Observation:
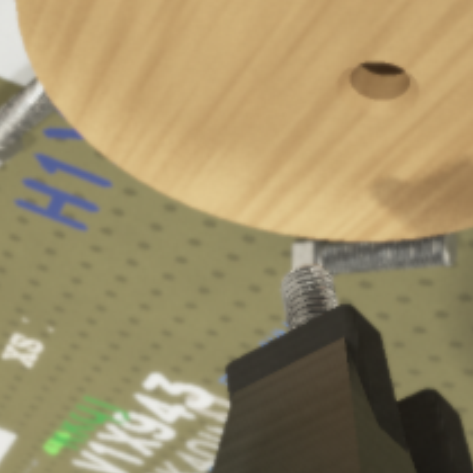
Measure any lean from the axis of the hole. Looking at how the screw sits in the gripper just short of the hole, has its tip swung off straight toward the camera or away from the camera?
Its tip has swung 15° away from the camera.
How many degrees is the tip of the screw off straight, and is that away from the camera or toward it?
15°, away from the camera
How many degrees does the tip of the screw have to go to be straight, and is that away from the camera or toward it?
15°, toward the camera
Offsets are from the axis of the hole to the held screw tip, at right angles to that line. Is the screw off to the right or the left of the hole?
It's off to the left.
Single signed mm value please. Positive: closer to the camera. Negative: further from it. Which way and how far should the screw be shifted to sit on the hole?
1
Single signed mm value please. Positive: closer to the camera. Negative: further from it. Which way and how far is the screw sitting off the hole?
-1
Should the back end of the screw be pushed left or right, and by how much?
Left, 18°
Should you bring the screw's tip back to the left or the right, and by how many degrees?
The right, 18°
